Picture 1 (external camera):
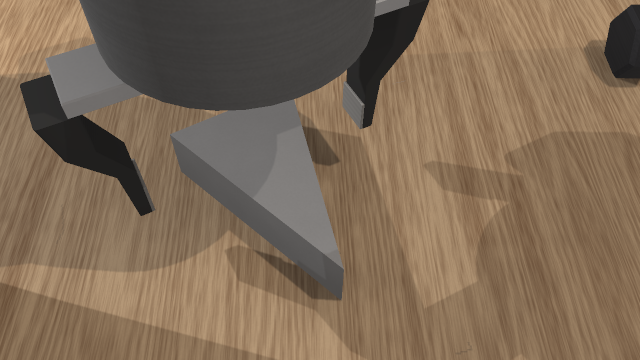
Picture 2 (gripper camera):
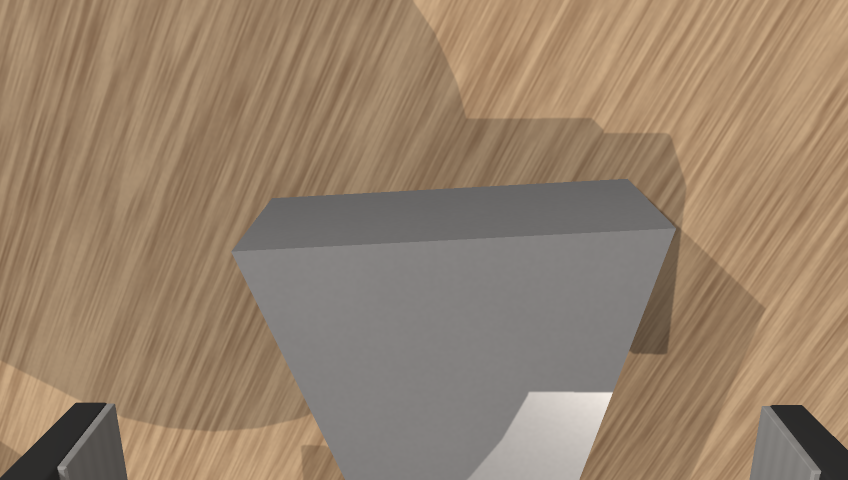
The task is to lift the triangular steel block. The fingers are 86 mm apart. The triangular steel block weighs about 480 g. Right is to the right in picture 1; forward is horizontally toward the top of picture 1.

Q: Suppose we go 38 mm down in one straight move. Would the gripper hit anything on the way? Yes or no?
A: Yes
